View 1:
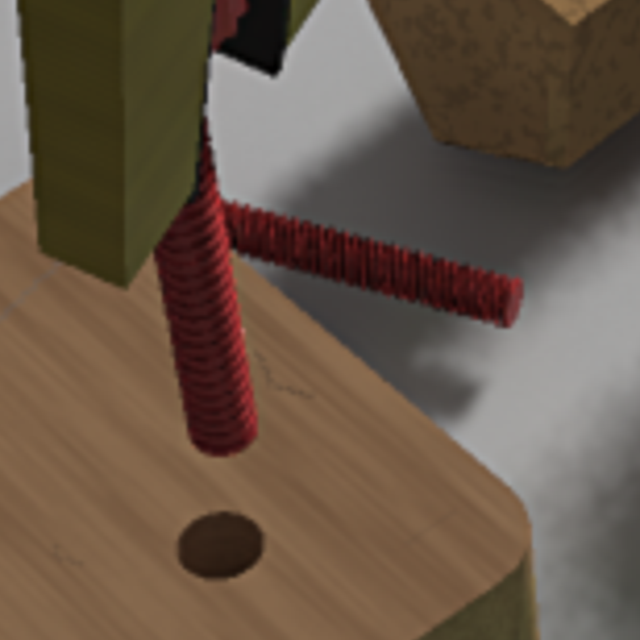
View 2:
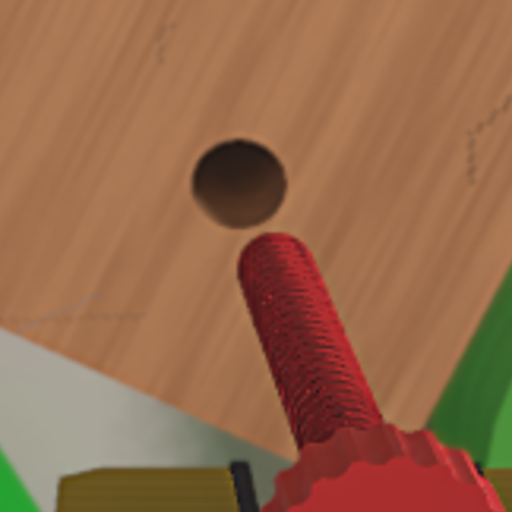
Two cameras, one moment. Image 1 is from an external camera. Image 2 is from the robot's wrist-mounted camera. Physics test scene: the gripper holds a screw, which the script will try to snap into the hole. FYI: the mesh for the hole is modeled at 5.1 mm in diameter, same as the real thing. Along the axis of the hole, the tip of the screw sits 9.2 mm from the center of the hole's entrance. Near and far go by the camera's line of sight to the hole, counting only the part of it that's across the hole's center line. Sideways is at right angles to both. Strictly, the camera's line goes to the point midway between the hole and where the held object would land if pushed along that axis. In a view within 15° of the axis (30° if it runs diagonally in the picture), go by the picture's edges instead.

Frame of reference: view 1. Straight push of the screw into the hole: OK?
No. Shift the screw 1.3 mm left. Then guide it straight in.
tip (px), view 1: (223, 432)
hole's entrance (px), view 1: (220, 545)
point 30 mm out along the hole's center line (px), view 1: (145, 149)
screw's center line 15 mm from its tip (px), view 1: (187, 232)
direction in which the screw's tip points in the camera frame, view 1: [0.09, 0.55, 0.83]
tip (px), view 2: (274, 266)
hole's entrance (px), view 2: (238, 184)
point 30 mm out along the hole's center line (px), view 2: (328, 415)
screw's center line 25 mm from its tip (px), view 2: (360, 484)
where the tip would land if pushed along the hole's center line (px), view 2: (250, 205)
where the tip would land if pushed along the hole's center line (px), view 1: (243, 543)
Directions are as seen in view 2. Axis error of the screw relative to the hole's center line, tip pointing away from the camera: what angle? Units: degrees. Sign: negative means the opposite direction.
0
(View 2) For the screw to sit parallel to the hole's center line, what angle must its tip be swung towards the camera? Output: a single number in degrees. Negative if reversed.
0
